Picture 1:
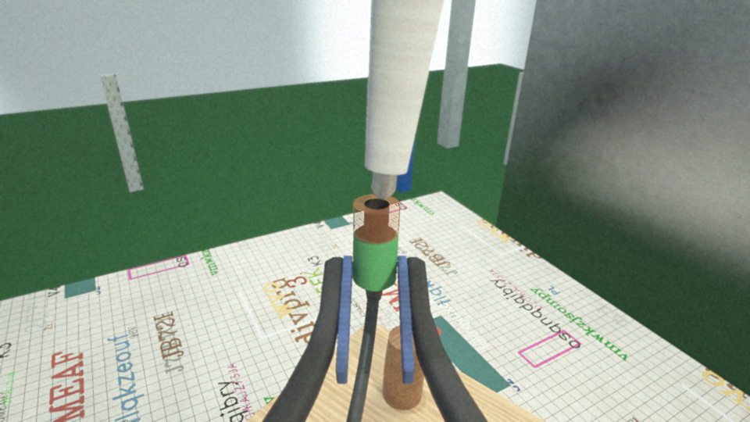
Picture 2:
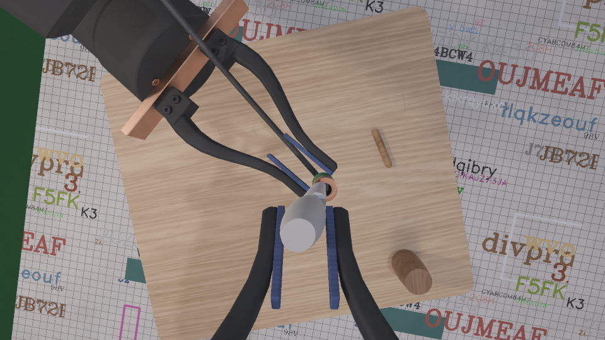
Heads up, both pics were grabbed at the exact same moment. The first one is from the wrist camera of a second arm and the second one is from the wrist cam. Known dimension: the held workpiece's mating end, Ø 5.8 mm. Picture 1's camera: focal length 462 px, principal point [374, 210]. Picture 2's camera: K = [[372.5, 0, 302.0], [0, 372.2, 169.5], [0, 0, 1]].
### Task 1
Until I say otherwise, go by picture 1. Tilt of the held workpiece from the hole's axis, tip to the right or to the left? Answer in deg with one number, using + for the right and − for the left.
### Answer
-4

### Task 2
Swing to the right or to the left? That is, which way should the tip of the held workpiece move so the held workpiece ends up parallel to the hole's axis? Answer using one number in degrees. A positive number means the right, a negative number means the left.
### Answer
4

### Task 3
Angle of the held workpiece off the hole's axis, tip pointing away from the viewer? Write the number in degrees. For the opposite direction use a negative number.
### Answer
4

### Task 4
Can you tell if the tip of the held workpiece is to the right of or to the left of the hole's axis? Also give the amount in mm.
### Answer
right, 1.3 mm

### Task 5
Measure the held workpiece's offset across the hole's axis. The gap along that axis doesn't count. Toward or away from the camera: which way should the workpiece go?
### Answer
Away from the camera

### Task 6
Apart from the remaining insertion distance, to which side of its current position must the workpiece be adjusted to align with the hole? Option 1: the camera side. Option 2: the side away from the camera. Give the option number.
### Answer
2

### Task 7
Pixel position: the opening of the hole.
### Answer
[376, 204]

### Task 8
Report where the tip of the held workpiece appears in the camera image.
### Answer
[382, 195]

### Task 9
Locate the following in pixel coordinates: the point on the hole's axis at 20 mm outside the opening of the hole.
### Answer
[379, 129]

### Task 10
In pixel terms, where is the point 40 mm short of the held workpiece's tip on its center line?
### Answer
[404, 24]

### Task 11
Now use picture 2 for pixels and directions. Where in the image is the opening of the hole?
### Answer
[325, 189]

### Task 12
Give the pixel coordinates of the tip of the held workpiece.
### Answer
[317, 187]

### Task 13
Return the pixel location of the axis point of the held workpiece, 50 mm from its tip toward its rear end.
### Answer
[308, 211]

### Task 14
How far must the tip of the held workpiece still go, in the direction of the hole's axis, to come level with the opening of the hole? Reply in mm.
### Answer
4.3 mm

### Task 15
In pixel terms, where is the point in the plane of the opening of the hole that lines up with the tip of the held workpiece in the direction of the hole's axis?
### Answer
[317, 186]

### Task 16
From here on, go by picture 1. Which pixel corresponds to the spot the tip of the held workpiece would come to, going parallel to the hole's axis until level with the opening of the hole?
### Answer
[381, 210]
